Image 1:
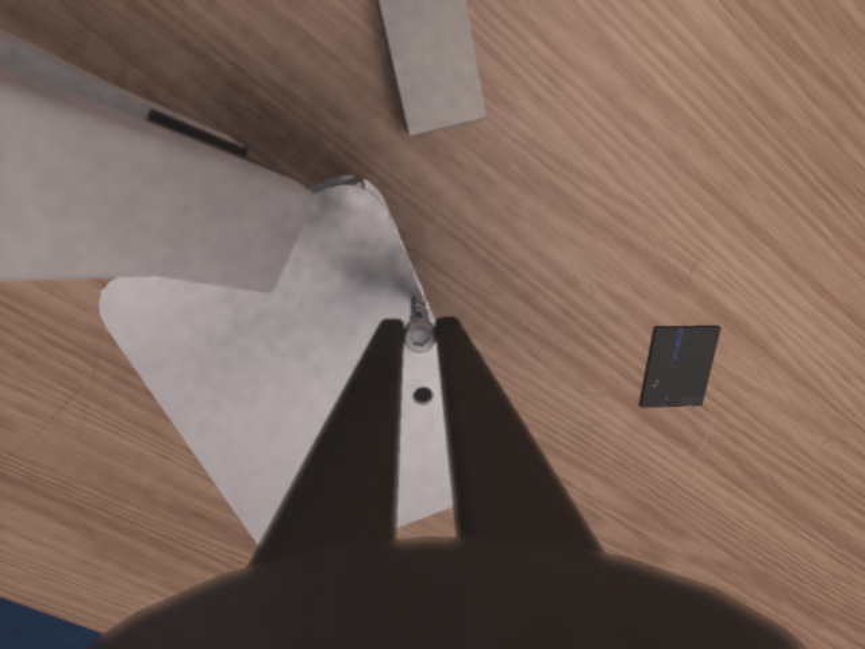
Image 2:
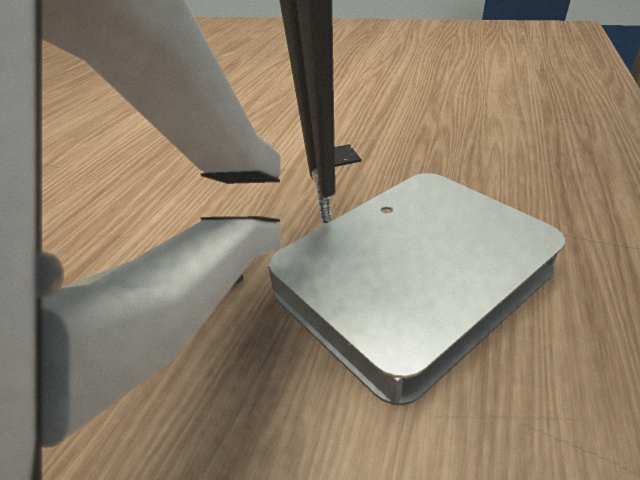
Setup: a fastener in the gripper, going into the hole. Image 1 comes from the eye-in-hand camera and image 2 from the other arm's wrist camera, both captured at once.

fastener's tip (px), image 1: (418, 302)
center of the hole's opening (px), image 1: (423, 396)
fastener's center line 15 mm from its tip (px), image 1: (419, 319)
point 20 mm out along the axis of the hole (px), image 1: (429, 431)
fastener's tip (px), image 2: (326, 220)
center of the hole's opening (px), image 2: (386, 209)
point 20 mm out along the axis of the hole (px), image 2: (388, 175)
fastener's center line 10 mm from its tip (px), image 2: (324, 204)
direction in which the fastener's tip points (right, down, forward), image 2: [0.09, 0.71, 0.70]
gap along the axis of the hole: 0.0037 m
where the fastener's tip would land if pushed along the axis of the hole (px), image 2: (326, 226)
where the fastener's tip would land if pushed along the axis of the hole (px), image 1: (417, 297)
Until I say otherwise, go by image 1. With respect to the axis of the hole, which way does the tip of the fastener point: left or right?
right
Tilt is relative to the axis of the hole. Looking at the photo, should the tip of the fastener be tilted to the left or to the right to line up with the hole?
To the left.
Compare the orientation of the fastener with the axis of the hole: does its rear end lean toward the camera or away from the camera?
toward
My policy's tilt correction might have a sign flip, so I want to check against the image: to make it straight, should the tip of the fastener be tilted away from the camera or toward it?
The tip should be tilted toward the camera.
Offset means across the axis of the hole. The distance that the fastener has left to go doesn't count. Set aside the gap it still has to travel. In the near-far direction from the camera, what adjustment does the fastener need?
Move it farther from the camera.
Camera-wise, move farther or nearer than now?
Farther
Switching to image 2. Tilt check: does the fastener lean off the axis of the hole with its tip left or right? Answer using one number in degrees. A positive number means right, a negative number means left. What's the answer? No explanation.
1
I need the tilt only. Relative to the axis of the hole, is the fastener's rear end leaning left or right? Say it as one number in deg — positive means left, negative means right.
1
